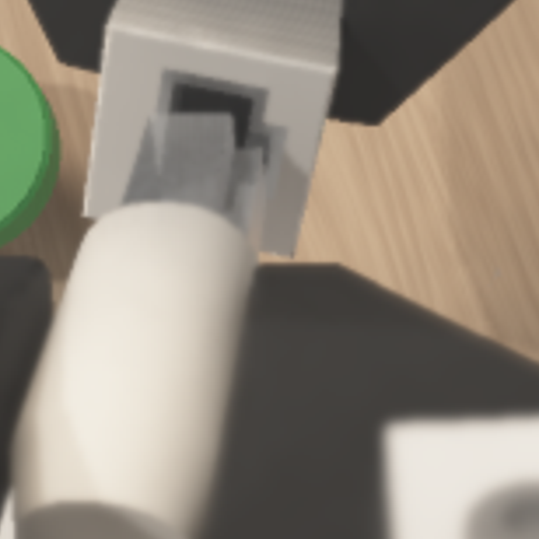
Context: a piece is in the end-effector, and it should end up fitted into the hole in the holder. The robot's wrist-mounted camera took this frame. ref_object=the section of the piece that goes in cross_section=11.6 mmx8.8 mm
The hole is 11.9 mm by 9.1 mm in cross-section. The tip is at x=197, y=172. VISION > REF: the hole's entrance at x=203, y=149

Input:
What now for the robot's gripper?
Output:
Twist the piece 14° clockwise, as seen from its rear end. Then push it straight in.
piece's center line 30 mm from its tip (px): x=139, y=421
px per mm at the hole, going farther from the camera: 9.9
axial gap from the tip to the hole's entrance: 4.0 mm
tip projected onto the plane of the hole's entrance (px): x=203, y=148
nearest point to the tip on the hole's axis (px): x=197, y=173
